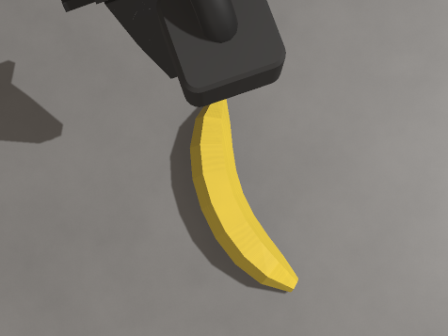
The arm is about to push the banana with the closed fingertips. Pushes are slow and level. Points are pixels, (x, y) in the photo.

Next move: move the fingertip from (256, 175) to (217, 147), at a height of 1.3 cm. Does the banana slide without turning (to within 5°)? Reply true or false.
false

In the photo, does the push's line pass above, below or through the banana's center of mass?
Above it

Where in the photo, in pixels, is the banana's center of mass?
(230, 198)

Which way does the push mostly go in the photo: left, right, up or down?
left
